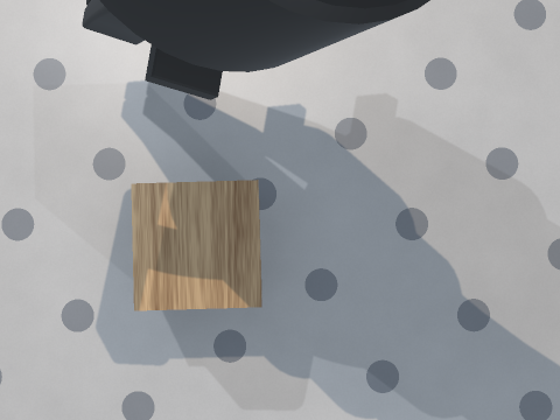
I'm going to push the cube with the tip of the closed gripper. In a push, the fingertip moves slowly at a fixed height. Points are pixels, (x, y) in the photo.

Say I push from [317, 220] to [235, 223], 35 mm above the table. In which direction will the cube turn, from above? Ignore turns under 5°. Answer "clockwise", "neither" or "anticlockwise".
anticlockwise
